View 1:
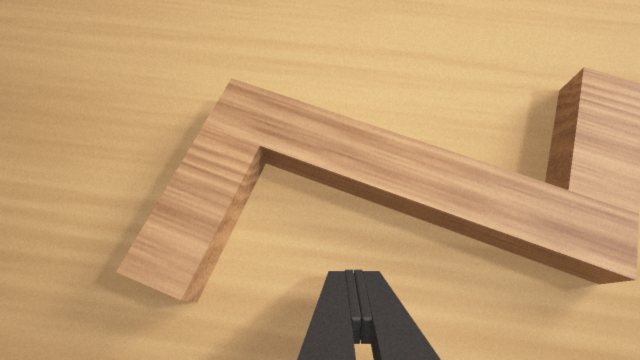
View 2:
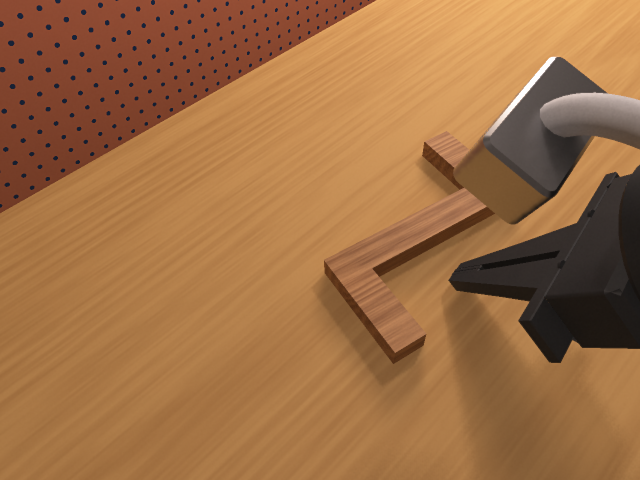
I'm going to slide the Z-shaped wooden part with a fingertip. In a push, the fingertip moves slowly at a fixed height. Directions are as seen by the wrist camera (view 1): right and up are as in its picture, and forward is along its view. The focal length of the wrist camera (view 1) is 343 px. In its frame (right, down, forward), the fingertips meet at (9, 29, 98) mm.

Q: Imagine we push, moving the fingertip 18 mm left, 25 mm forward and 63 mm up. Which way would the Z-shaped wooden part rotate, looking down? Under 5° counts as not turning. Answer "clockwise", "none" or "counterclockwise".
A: clockwise

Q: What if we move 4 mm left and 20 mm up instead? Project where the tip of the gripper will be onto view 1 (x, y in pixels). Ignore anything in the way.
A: (340, 212)

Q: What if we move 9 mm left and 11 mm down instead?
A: (320, 319)
